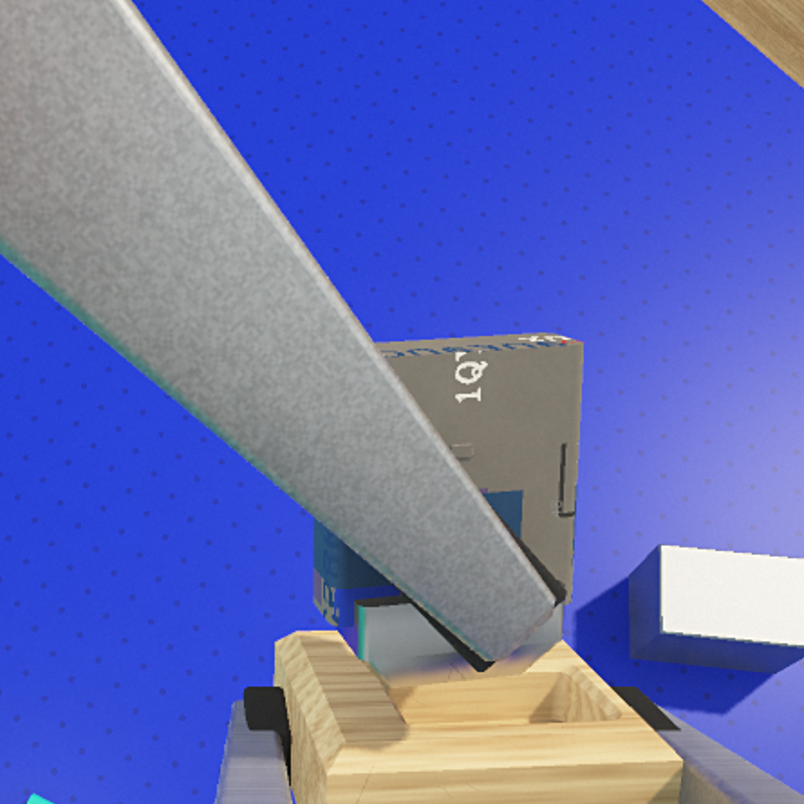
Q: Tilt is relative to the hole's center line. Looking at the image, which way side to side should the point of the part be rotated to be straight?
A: Left

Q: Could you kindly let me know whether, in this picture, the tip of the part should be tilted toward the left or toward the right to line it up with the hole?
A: The tip should be tilted toward the left.

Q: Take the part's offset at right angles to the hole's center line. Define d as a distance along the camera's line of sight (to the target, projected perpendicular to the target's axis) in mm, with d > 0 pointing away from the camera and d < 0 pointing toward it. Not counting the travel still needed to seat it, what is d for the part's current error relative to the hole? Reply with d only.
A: -7.5

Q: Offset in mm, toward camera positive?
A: 7.5 mm

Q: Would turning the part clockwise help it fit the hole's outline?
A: Yes.

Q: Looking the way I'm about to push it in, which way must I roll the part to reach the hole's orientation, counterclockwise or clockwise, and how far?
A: Clockwise, 4.6°.

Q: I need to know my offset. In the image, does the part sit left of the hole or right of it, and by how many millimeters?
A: Left of it, 6.3 mm

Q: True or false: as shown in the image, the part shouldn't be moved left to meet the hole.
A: True
